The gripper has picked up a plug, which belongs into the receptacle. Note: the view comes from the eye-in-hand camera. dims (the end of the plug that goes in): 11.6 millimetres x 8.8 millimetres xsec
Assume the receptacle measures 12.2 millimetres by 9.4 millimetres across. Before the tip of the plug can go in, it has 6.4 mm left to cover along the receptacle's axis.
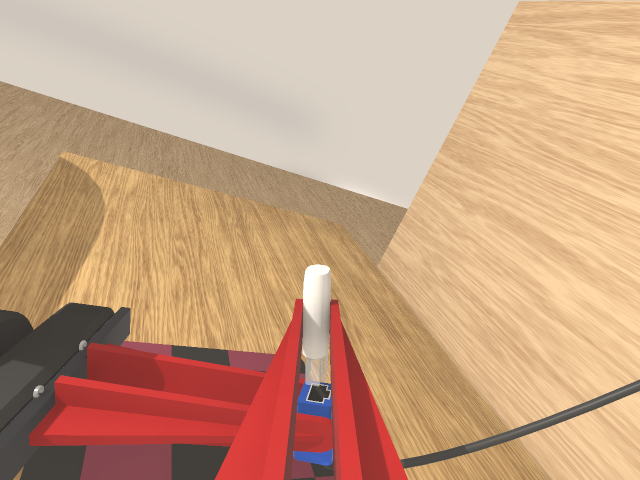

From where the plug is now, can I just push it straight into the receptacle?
Not yet. Shift the plug 1 mm to the right and 2 mm toward the viewer. Then push it straight in.
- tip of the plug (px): (314, 378)
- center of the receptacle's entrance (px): (317, 392)
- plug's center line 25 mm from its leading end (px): (316, 331)
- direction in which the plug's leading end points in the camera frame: [-0.03, 0.96, 0.28]
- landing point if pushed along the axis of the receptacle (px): (314, 389)
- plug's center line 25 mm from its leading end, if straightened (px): (315, 331)
